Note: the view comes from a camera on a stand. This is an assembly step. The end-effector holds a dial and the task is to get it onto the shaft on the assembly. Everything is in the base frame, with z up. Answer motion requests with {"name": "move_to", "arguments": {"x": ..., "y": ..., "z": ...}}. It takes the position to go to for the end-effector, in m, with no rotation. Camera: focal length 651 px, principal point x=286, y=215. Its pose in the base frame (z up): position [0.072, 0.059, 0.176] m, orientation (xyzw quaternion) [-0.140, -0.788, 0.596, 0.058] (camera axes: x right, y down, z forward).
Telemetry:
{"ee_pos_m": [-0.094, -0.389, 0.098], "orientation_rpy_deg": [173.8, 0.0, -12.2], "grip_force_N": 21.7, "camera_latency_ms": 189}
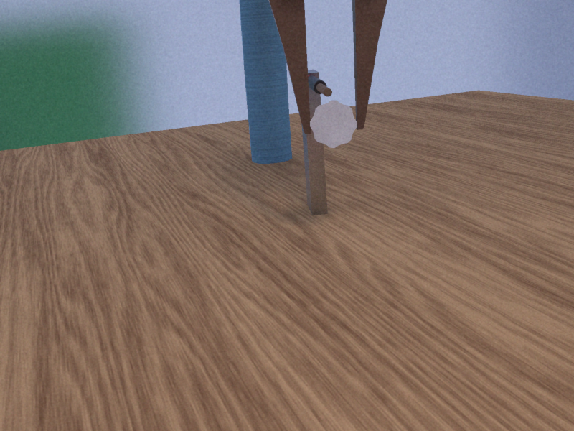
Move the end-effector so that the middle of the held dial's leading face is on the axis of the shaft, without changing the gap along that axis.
{"name": "move_to", "arguments": {"x": -0.092, "y": -0.389, "z": 0.121}}
